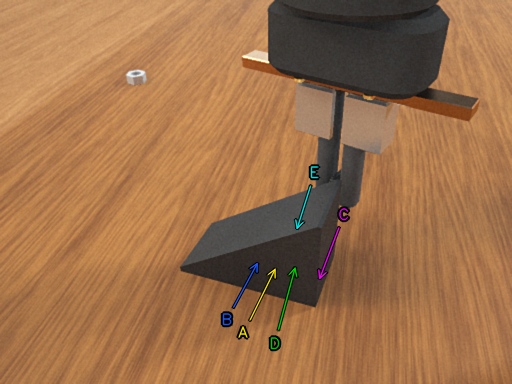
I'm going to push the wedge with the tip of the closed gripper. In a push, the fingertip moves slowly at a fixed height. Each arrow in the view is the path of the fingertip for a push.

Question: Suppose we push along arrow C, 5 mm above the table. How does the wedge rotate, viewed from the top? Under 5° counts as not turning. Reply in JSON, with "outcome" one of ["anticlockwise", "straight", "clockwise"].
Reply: {"outcome": "clockwise"}
